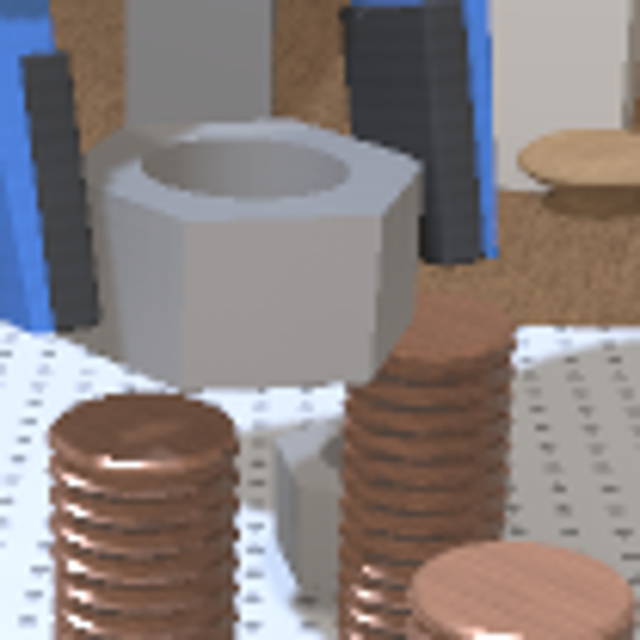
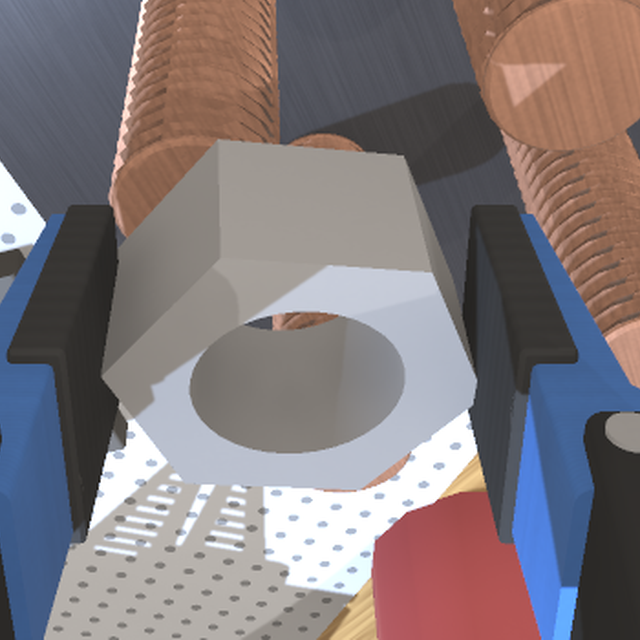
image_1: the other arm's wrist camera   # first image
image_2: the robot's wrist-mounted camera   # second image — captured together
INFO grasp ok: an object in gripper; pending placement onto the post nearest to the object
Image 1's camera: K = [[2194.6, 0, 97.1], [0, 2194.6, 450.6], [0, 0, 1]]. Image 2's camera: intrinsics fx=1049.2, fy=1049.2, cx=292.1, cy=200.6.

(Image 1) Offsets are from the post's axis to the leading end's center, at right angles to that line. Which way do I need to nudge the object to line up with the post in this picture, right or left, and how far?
Left, 11.5 mm
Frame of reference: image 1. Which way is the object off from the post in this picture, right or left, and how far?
Right, 11.5 mm
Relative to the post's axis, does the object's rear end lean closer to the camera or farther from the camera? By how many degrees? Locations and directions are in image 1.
0 degrees
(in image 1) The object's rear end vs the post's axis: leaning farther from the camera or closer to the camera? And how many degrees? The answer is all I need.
0 degrees
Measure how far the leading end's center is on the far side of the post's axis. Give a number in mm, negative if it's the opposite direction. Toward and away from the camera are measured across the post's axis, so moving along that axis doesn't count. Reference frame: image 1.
+3.9
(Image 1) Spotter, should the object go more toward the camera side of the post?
Yes
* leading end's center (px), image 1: (237, 329)
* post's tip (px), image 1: (142, 425)
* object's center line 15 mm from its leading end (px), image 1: (242, 211)
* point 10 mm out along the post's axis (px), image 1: (141, 348)
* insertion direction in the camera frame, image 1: [0.02, 0.91, 0.41]
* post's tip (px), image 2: (195, 209)
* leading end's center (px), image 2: (286, 264)
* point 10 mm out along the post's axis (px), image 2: (192, 258)
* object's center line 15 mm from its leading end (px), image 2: (294, 351)
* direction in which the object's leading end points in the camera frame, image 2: [-0.07, -0.64, 0.76]
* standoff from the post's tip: 10.9 mm
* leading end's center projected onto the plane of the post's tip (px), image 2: (284, 210)
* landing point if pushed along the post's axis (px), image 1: (236, 412)
